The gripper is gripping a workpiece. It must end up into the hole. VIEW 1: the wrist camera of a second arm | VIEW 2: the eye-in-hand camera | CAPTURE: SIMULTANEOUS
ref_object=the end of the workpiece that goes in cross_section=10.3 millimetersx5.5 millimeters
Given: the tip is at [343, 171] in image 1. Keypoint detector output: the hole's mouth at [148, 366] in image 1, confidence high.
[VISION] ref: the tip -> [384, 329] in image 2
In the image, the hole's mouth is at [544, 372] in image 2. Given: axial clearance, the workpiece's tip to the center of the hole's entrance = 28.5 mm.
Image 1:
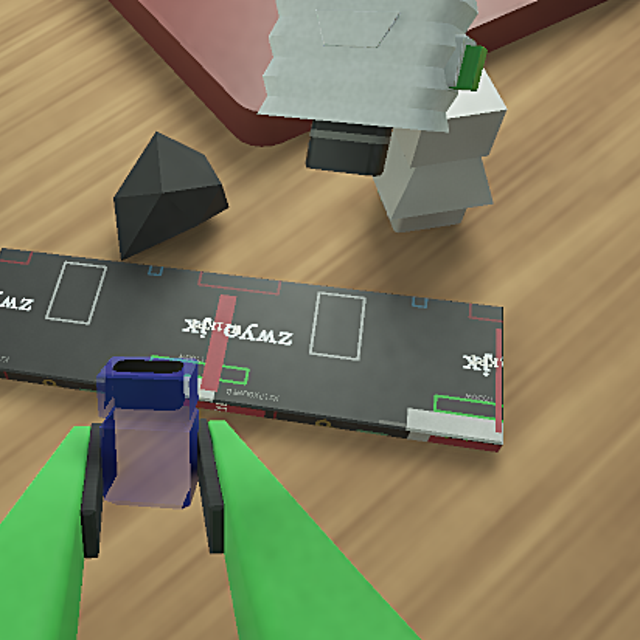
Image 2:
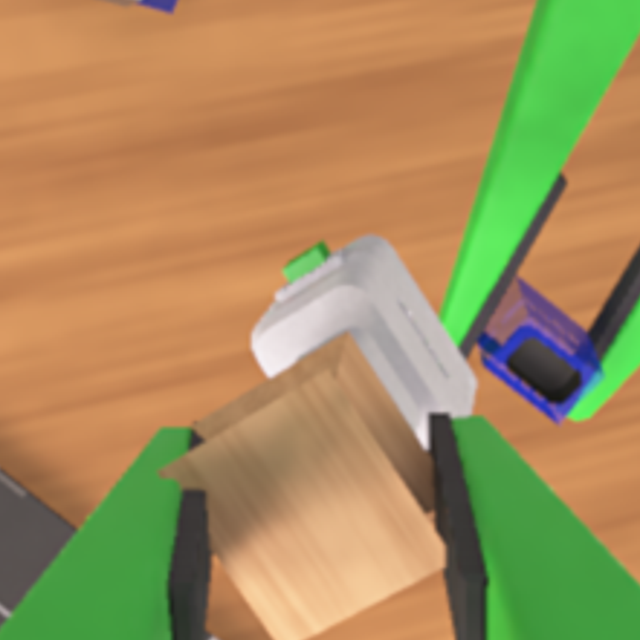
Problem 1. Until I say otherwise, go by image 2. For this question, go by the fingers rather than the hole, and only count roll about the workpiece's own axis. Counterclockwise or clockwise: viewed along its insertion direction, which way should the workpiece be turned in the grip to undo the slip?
It should be turned clockwise in the grip.
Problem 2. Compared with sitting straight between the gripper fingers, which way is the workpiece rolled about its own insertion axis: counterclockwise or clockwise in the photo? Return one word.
counterclockwise
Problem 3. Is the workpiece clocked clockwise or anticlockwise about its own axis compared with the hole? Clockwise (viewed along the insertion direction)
clockwise
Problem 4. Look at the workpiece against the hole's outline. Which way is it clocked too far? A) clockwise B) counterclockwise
A
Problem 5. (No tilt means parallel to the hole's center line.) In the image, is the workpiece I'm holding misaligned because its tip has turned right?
Yes
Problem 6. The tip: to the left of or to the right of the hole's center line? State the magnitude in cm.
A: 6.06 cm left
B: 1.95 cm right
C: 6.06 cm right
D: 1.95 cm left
D
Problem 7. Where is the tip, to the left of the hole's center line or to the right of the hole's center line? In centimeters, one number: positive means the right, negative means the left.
-1.95
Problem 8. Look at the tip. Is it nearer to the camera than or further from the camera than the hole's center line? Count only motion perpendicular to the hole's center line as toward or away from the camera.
nearer
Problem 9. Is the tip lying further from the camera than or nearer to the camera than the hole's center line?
nearer
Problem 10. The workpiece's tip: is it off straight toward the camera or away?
Away, by 5°.
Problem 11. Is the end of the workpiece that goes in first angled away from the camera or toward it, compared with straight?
away
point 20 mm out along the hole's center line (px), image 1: [143, 238]
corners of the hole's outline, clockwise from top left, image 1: [118, 359], [185, 361], [179, 373], [109, 371]
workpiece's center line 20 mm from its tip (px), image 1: [374, 8]
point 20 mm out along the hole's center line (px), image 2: [561, 422]
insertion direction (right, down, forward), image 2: [0.08, -0.41, 0.91]
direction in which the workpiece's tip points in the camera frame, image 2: [0.20, -0.36, 0.91]
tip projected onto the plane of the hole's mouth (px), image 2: [381, 267]
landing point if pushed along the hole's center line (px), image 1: [329, 366]
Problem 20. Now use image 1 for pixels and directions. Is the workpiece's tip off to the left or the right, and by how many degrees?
The left, 8°
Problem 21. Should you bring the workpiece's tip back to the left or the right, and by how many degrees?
The right, 8°
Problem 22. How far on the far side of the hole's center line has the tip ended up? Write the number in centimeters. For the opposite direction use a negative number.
-0.01
